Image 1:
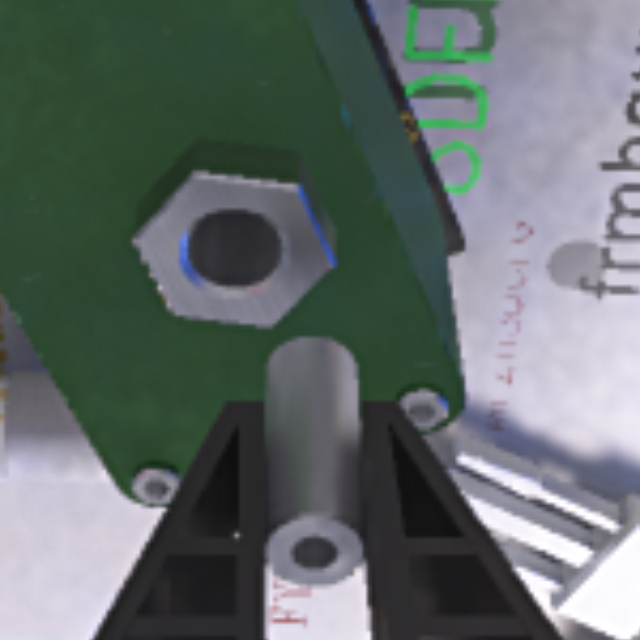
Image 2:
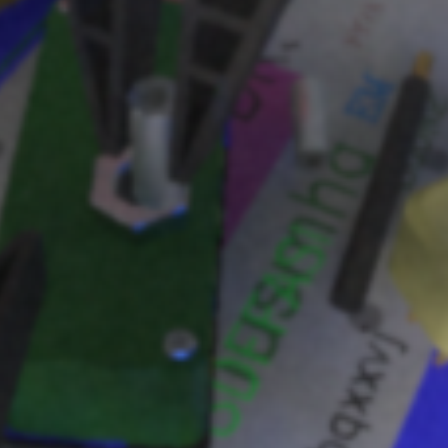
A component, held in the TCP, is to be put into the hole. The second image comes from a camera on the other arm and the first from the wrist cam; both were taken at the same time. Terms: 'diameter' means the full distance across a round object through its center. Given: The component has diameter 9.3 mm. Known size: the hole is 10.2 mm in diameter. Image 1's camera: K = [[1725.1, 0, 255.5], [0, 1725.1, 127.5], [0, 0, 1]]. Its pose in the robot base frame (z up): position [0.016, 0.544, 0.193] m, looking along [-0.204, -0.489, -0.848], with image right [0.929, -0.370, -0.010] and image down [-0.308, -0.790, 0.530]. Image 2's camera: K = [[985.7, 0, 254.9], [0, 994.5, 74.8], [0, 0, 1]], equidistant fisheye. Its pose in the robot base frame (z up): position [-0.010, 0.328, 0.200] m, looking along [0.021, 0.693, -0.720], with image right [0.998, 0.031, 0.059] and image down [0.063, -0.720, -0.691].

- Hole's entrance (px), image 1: (234, 254)
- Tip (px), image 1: (311, 372)
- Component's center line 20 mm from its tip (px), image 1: (313, 513)
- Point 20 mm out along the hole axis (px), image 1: (230, 378)
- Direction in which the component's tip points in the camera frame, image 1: [0.01, -0.53, 0.85]
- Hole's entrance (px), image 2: (140, 182)
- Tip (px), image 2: (159, 190)
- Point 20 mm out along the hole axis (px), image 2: (137, 114)
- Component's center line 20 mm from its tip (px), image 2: (157, 117)
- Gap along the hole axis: 10.5 mm
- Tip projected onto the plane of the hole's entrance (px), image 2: (160, 223)
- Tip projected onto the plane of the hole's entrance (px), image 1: (309, 308)

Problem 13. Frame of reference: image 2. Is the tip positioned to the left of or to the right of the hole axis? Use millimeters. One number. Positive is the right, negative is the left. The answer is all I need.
3.5

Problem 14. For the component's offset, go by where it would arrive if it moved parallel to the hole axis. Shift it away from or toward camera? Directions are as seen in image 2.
Away

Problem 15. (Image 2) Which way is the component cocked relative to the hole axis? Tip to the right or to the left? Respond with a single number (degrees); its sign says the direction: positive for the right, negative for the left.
0.2
